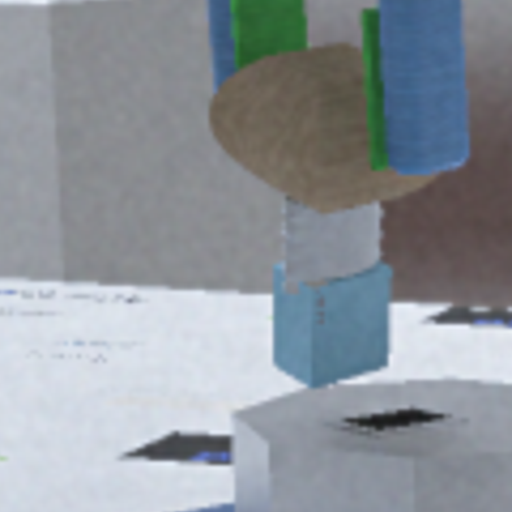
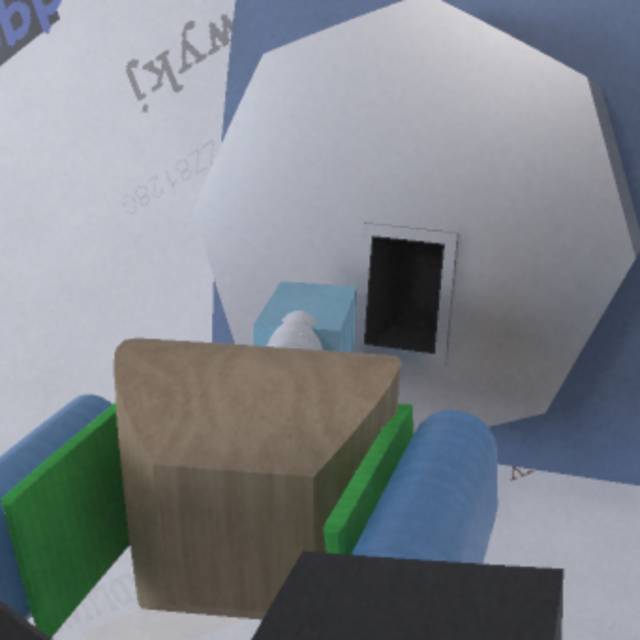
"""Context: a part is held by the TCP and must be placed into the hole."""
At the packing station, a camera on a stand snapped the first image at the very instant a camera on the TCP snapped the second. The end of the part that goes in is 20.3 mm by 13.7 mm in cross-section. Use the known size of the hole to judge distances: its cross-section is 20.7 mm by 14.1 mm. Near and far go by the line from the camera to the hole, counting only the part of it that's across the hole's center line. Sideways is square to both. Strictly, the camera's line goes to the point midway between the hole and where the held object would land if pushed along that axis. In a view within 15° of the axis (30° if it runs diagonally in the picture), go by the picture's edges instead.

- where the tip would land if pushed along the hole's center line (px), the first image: [332, 414]
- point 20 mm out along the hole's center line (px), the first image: [394, 327]
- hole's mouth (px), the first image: [396, 419]
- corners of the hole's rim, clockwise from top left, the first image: [336, 420], [413, 407], [455, 417], [378, 430]
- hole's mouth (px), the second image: [403, 295]

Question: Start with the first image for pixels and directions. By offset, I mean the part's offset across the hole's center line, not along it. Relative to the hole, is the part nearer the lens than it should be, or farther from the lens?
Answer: Farther

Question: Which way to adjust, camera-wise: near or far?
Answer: Near.
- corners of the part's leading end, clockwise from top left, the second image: [283, 282], [355, 287], [350, 388], [281, 383]

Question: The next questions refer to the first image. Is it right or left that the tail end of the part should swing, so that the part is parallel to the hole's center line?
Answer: left

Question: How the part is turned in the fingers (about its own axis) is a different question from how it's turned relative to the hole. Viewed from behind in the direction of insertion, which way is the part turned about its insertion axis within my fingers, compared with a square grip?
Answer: Clockwise

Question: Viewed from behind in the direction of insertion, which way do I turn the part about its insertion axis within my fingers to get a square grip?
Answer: Anticlockwise
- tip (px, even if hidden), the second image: [317, 336]
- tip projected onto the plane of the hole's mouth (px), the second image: [337, 325]

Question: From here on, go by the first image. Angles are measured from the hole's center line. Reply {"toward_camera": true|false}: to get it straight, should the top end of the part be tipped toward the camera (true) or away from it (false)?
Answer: {"toward_camera": false}

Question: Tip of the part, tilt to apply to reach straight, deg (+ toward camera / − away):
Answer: 15°

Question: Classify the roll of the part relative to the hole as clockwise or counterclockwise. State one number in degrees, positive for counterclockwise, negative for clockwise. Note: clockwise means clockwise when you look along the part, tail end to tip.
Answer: -1
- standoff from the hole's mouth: 10 mm

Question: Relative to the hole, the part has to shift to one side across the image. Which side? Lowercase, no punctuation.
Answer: right

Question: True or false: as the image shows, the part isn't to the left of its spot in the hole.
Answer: False
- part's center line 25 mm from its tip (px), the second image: [294, 392]
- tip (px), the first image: [330, 367]
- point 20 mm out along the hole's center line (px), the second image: [367, 314]
